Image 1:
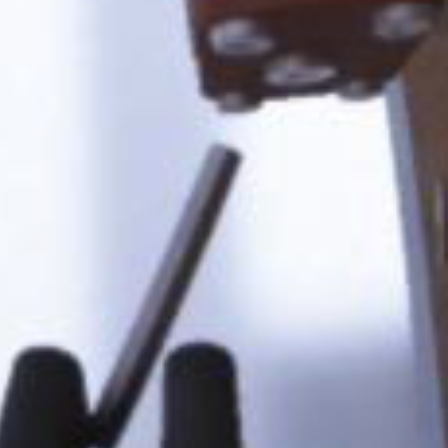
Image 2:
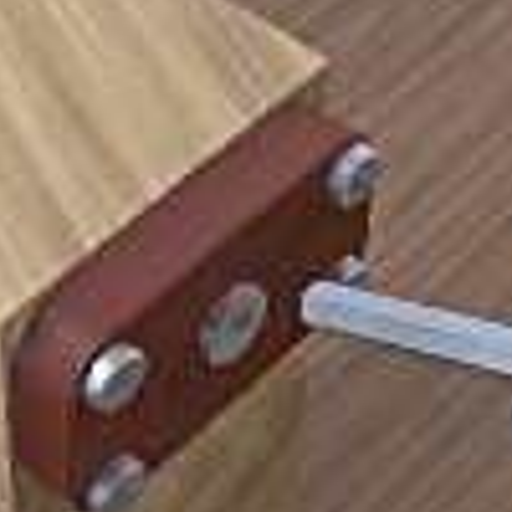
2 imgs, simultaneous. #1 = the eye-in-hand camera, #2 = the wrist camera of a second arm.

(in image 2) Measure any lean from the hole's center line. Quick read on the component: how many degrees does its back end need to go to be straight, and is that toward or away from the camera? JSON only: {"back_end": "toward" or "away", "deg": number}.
{"back_end": "away", "deg": 20.9}
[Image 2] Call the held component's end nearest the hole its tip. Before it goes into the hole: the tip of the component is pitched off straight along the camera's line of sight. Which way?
Away from the lens
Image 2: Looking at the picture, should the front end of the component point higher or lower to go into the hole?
higher
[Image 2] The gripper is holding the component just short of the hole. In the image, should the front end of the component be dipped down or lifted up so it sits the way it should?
up
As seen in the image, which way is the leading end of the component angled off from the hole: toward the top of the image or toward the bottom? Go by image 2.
bottom
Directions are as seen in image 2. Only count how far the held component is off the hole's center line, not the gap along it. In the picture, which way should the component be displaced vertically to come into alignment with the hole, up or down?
Down
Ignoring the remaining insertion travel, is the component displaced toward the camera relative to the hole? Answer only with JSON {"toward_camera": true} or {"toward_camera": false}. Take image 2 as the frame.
{"toward_camera": true}
